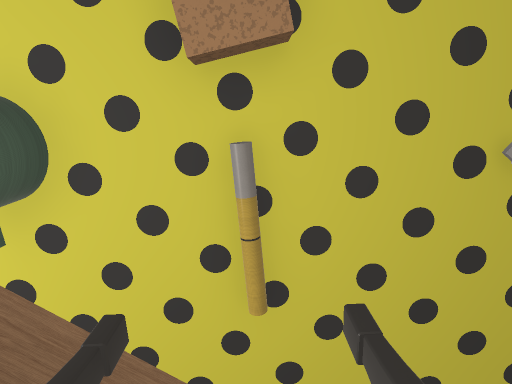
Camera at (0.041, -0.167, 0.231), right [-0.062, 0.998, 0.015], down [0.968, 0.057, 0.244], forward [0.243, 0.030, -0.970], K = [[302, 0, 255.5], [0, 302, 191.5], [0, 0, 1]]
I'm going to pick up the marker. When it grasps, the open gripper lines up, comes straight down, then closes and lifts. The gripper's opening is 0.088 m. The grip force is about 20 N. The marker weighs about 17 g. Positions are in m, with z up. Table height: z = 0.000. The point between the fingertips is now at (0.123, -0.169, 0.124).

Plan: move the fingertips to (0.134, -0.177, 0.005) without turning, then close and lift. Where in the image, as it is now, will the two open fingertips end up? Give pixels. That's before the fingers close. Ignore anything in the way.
(177, 236) and (287, 232)

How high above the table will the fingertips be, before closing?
0.005 m

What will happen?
It's held firmly, and lifts cleanly.
